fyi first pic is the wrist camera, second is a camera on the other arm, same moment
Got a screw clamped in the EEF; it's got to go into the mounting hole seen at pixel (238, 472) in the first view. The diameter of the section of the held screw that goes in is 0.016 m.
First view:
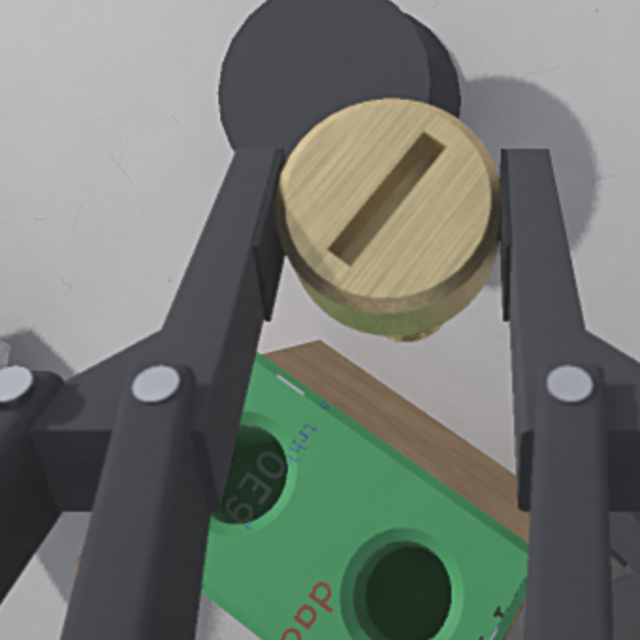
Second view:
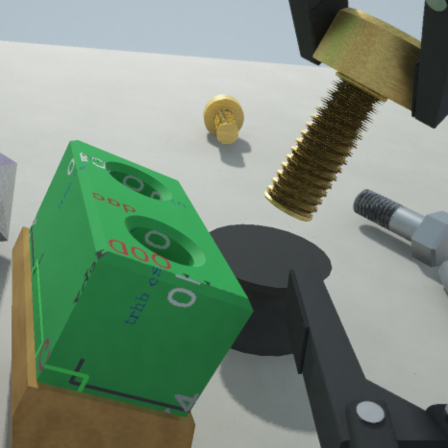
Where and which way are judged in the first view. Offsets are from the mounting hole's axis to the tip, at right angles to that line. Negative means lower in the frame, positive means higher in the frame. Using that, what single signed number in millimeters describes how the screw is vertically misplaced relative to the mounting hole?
+27.9 mm
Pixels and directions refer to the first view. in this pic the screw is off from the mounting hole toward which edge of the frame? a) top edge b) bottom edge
a
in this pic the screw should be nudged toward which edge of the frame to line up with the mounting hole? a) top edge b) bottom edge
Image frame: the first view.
b
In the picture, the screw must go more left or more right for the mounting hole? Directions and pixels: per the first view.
More left
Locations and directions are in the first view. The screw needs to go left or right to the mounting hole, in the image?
Left
